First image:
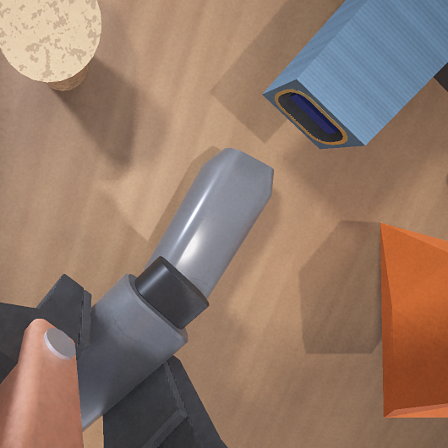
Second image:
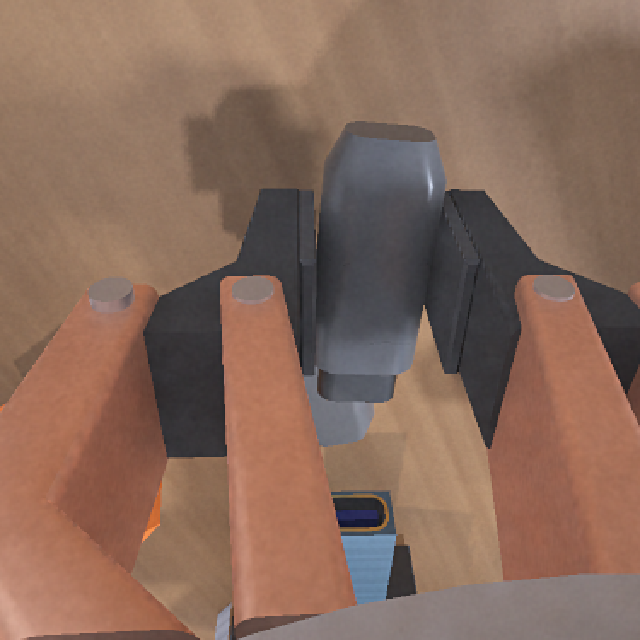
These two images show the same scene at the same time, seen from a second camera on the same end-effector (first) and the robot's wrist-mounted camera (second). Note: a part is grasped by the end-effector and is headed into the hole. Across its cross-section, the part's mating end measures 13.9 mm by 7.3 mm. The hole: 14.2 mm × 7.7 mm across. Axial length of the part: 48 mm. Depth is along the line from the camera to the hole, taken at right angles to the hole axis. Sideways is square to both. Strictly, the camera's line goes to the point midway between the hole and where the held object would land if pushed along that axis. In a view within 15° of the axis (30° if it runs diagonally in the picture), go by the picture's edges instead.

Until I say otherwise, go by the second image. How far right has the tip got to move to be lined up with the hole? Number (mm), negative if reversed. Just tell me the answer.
2.1
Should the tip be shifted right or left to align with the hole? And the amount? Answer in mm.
2.1 mm right
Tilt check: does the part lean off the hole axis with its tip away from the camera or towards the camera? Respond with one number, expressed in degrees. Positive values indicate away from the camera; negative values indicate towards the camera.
-4
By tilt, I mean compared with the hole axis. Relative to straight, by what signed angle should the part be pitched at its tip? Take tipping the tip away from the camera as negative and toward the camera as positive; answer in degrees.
-4°
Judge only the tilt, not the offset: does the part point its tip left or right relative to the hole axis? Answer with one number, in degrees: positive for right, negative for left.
-2
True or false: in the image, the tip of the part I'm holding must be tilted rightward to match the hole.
True
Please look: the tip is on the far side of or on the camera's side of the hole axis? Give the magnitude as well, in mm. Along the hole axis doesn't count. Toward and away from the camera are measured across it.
3.7 mm to the camera's side
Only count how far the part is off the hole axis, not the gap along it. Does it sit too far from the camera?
No.
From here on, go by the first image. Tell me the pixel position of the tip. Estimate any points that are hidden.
(184, 279)
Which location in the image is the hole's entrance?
(309, 118)
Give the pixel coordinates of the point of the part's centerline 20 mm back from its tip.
(118, 340)
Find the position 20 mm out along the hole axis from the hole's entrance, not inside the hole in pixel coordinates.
(237, 195)
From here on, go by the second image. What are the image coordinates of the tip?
(355, 389)
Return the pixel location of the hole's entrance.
(353, 512)
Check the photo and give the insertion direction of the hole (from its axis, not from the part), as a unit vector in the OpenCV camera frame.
[-0.06, 0.86, 0.51]
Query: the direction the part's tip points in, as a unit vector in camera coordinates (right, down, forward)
[-0.10, 0.88, 0.46]
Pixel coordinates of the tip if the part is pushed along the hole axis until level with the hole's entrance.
(342, 526)
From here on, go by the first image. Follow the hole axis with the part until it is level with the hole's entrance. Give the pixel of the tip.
(331, 124)
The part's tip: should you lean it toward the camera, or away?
away
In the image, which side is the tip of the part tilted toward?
Right
